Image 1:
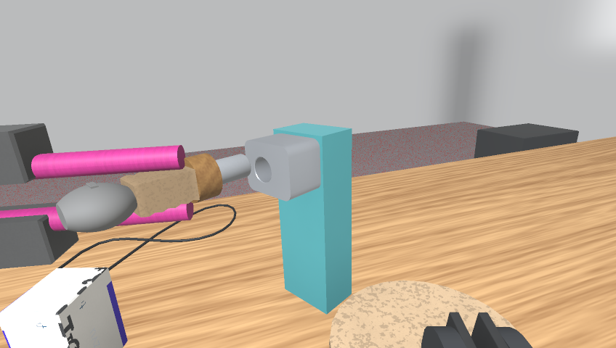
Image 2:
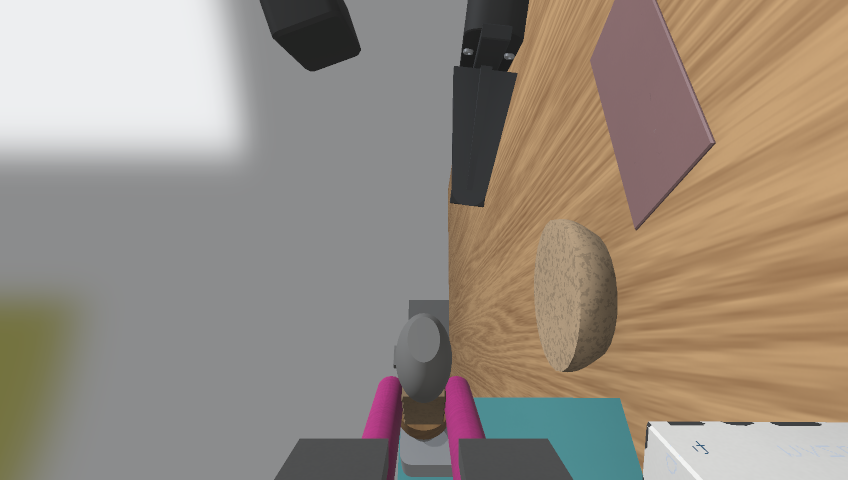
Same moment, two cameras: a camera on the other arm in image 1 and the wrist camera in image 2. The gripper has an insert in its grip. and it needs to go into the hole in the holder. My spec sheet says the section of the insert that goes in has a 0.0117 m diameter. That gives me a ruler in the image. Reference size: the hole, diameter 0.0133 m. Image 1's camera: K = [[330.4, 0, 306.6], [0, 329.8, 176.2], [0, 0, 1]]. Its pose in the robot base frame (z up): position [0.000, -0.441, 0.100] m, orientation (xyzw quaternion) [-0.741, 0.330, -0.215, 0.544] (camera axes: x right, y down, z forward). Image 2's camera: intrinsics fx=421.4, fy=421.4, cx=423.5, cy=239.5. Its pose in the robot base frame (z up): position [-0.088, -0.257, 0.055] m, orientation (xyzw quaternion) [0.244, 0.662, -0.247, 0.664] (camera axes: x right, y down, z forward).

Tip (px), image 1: [244, 165]
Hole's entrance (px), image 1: [262, 170]
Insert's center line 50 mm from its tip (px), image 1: [138, 195]
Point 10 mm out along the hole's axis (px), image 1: [246, 175]
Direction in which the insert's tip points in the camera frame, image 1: [0.69, -0.26, 0.68]
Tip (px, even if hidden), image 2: [423, 426]
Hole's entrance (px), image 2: [434, 429]
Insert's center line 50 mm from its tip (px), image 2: [423, 376]
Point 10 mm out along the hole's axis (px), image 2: [435, 421]
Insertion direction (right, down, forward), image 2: [0.00, 0.65, 0.76]
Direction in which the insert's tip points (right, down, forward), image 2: [0.00, 0.65, 0.76]
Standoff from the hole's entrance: 9.6 mm
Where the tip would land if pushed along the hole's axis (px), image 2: [423, 434]
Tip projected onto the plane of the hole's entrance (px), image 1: [259, 160]
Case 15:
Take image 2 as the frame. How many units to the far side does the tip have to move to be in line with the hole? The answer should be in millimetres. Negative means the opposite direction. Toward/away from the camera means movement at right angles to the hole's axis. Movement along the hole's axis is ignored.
2.0
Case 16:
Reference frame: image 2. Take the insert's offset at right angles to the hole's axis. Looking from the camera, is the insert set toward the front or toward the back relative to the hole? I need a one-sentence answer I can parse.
It is set toward the front.
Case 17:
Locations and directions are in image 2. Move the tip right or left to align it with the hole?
Right
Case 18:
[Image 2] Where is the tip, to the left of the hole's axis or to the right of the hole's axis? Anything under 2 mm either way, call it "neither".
Left
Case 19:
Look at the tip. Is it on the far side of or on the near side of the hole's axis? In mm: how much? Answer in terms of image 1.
Far side, 0.2 mm
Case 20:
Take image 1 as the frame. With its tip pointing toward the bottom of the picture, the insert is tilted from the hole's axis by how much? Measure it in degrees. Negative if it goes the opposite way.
0
